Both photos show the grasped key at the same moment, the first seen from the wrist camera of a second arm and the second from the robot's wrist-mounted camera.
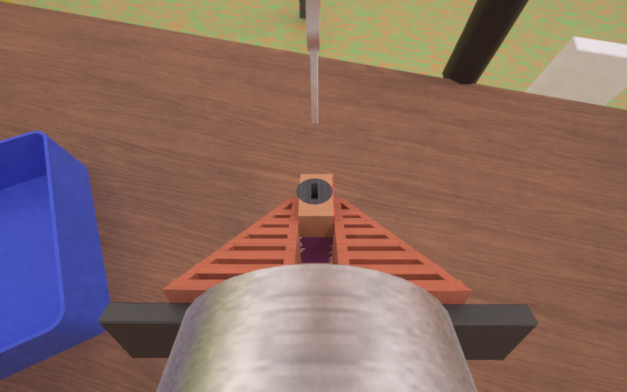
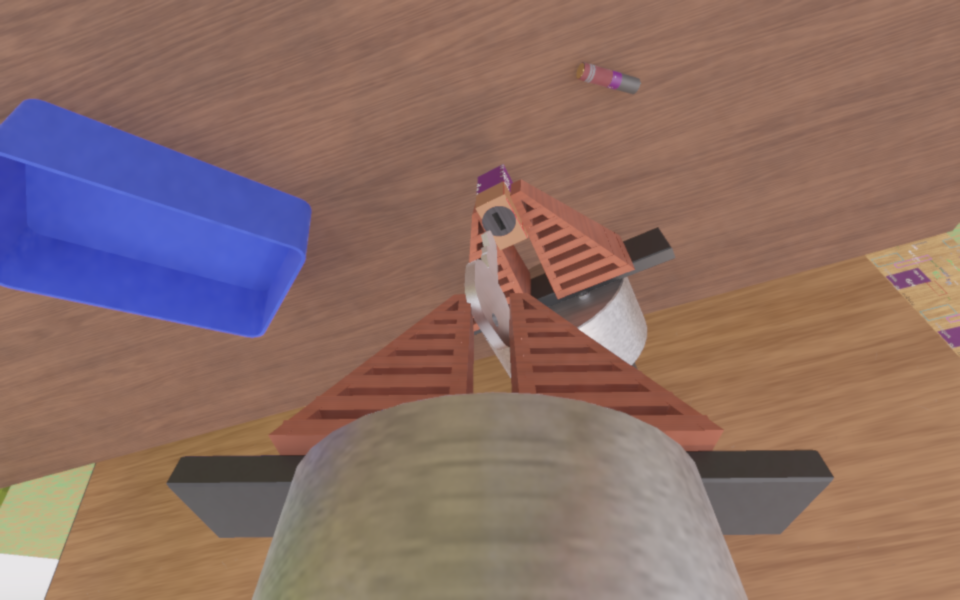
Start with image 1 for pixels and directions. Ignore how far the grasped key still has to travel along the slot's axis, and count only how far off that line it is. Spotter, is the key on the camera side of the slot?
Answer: No
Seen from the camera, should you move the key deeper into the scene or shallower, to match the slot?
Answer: Shallower
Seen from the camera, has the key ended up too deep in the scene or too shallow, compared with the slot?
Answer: Too deep
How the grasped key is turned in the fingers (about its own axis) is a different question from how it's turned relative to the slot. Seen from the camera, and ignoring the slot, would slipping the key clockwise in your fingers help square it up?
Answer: Yes
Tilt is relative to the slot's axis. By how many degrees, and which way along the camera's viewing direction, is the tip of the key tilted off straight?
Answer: 3° away from the camera
